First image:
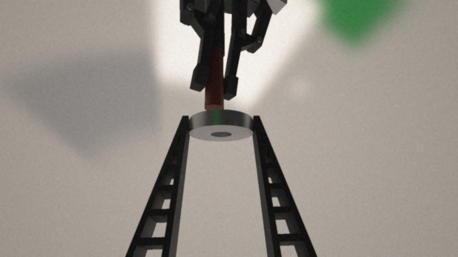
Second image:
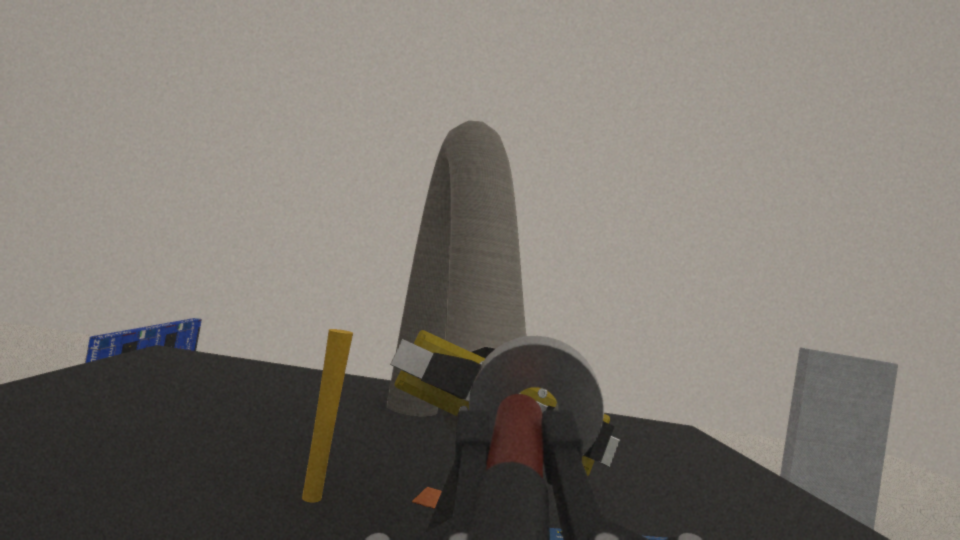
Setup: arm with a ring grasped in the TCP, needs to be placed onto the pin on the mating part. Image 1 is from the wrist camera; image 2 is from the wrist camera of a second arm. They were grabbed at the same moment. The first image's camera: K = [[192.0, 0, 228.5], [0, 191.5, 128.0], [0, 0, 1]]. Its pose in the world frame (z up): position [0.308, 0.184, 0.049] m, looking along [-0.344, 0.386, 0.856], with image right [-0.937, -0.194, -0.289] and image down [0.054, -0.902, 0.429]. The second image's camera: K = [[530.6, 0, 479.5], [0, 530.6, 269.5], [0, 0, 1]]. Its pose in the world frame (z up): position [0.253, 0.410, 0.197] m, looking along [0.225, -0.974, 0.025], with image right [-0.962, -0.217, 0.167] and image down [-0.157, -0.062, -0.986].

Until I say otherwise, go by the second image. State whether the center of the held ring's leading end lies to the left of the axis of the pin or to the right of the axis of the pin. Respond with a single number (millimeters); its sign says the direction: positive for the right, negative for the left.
4.7

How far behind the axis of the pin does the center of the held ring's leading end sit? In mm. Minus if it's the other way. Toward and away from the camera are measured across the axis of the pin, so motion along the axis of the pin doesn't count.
1.1
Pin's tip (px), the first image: (214,108)
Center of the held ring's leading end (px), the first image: (221,120)
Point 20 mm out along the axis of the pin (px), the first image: (214,136)
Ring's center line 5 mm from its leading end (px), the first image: (221,127)
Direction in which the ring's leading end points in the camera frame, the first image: [-0.02, -0.96, 0.28]
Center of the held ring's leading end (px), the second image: (535,409)
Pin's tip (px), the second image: (519,415)
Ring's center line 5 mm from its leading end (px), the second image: (535,403)
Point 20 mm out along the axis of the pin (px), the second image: (521,392)
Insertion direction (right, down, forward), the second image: [-0.11, 0.12, -0.99]
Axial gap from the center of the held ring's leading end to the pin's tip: 8.8 mm
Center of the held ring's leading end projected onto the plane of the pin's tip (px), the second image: (535,420)
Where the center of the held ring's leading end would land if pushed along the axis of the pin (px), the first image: (221,108)

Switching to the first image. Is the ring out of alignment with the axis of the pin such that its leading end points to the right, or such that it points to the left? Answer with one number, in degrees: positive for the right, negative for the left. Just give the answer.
0

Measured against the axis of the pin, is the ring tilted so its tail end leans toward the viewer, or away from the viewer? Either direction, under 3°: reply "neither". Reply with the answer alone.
neither
